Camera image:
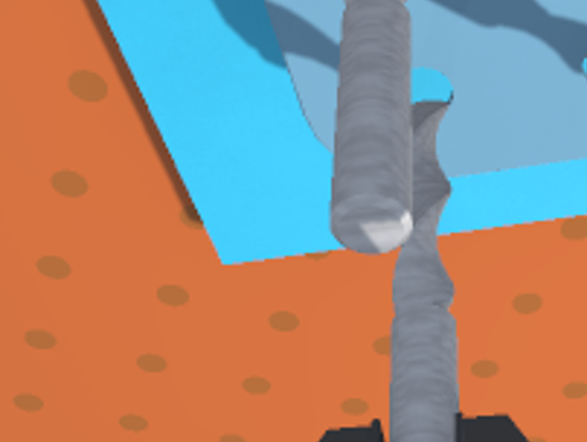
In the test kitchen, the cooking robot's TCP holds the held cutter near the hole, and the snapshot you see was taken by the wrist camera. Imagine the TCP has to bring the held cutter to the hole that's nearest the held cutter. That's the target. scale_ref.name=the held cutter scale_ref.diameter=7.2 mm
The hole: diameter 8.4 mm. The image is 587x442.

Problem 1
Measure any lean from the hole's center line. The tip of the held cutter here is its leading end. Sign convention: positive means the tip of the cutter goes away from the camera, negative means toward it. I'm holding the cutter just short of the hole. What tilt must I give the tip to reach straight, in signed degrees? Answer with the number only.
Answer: -2
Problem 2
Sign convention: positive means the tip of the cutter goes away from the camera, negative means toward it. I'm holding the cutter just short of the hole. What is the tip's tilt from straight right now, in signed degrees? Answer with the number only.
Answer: 2
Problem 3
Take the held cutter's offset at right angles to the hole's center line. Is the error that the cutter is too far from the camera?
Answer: Yes
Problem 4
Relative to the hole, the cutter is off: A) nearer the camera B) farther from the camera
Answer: B
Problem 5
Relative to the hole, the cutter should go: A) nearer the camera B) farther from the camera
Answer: A
